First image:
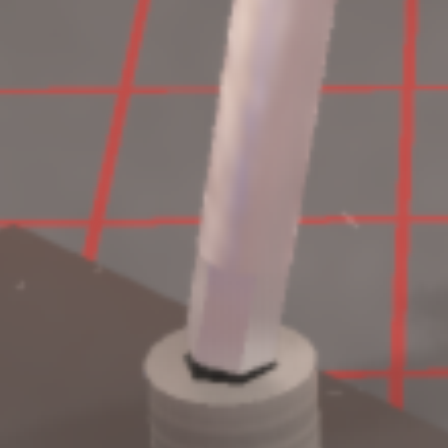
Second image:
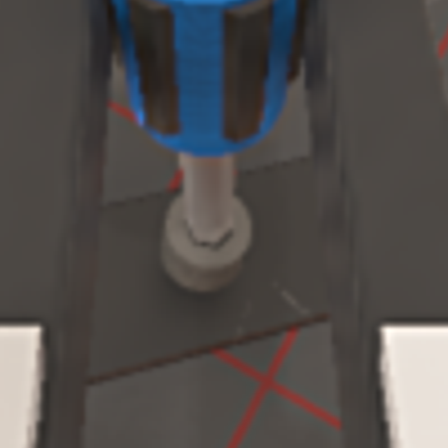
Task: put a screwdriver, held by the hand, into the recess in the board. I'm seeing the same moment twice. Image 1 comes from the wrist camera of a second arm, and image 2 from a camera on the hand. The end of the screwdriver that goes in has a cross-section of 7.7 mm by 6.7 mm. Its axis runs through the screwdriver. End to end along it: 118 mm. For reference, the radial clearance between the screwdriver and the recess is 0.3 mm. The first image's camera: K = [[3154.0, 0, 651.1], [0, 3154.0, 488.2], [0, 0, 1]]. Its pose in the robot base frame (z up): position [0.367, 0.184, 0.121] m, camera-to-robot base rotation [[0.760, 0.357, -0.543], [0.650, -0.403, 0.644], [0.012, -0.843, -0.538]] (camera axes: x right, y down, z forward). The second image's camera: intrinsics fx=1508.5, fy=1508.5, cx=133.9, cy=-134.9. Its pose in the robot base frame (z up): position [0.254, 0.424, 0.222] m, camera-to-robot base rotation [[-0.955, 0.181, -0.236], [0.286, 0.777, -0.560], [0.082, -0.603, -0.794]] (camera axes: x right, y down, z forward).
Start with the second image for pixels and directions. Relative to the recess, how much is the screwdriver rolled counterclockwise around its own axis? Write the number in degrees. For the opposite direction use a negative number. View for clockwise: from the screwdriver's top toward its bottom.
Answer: 0
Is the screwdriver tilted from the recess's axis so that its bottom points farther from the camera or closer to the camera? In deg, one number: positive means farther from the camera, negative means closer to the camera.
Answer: 10
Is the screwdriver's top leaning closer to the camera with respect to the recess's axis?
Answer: yes
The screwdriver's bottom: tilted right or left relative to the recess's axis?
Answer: right
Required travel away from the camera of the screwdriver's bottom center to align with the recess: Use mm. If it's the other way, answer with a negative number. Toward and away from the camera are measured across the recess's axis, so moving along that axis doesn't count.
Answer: -0.1
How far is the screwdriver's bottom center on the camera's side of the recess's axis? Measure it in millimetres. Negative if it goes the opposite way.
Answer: -0.1
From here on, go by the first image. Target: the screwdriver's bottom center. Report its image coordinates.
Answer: (228, 353)
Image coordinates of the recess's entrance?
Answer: (230, 361)
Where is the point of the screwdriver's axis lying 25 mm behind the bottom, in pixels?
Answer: (270, 87)
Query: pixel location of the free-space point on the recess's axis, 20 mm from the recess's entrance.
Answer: (215, 143)
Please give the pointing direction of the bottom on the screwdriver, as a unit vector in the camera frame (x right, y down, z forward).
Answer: [-0.21, 0.81, 0.55]
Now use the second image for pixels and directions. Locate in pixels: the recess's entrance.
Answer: (209, 226)
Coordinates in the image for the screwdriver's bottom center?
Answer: (209, 223)
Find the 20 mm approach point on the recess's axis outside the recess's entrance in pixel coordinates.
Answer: (224, 172)
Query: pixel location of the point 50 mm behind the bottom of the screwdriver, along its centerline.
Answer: (208, 124)
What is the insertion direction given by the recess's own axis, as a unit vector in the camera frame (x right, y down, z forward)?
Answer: [-0.08, 0.60, 0.79]
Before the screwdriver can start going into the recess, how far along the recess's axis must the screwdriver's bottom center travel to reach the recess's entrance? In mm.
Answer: 0.8 mm
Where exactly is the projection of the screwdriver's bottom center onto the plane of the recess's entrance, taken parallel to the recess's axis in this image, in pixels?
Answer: (208, 225)
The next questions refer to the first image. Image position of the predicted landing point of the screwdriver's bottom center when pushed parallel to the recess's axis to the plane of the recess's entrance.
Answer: (229, 361)
